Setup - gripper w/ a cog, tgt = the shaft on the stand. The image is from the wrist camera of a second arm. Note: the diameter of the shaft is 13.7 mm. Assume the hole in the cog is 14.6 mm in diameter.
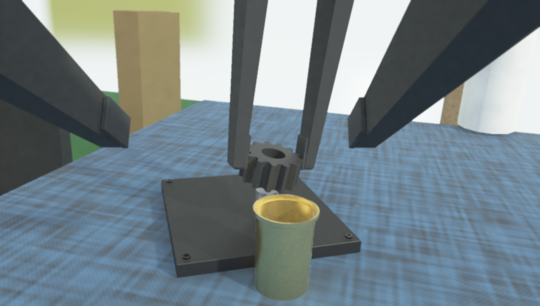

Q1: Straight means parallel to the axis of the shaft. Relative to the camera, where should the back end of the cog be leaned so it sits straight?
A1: Away from the camera
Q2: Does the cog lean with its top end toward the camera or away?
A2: toward
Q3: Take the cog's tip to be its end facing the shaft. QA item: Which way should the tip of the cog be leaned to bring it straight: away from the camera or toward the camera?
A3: The tip should be leaned 4° toward the camera.
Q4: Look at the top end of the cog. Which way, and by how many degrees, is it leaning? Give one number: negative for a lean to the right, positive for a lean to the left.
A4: -9°
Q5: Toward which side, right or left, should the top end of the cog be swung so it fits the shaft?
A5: left
